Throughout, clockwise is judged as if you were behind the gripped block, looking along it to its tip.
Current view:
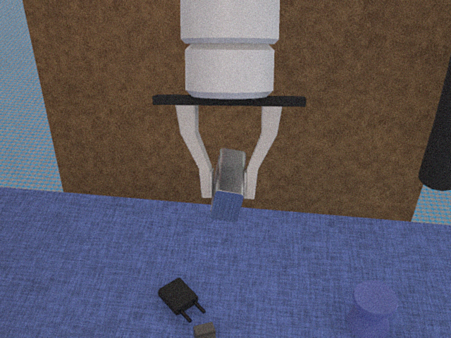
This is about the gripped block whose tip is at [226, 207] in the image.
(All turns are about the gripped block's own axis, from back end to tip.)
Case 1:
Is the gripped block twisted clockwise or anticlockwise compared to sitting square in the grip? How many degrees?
anticlockwise, 12°
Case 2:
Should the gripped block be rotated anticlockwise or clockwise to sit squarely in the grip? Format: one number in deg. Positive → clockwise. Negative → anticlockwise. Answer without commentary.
+12
